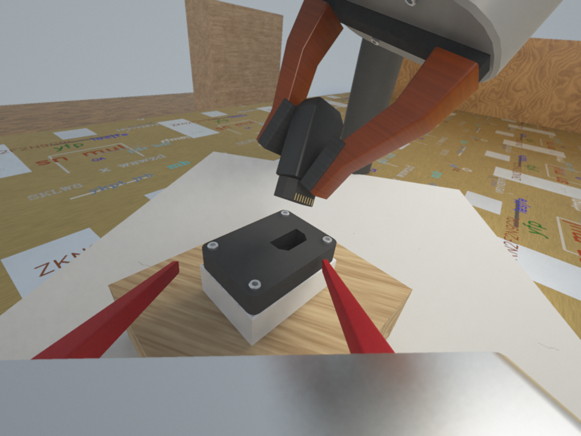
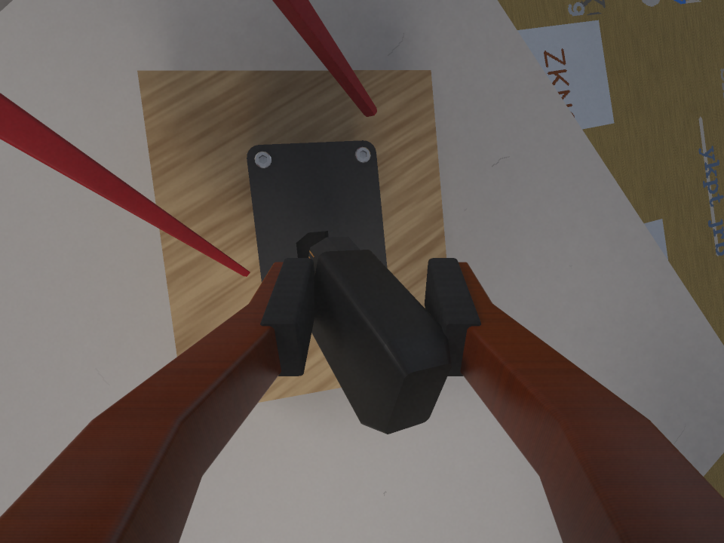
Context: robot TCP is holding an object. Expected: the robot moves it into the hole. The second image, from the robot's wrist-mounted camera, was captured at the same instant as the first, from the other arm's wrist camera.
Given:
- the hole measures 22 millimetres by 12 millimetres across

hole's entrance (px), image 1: (290, 240)
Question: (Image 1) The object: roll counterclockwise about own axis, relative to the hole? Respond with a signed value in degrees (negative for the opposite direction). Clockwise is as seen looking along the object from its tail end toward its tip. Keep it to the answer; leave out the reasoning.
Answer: -8
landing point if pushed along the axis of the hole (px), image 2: (316, 264)
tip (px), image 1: (295, 202)
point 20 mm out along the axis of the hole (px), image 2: (320, 264)
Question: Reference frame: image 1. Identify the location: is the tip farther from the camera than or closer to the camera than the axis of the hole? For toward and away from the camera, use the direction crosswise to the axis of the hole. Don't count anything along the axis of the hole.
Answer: farther
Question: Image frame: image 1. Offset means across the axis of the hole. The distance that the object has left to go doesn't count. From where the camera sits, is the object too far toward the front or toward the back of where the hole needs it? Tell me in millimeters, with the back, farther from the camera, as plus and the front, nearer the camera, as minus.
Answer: +1.1 mm
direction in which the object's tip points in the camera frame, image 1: [-0.27, 0.96, 0.01]
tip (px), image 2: (324, 268)
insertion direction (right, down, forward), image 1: [-0.09, 0.83, 0.55]
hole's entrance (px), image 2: (314, 262)
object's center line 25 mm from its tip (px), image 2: (359, 318)
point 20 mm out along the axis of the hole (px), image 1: (294, 211)
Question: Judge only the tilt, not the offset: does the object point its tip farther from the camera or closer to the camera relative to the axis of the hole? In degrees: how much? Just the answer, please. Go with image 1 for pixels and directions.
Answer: 33° closer
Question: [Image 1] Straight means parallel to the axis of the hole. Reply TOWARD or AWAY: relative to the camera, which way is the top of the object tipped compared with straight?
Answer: AWAY
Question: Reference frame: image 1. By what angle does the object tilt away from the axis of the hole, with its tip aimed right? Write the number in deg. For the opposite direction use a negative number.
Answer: -9
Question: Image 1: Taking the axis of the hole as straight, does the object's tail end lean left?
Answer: no
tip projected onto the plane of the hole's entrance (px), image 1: (290, 239)
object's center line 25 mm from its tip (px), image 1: (308, 156)
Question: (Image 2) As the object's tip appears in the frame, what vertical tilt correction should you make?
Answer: Tip tilted down
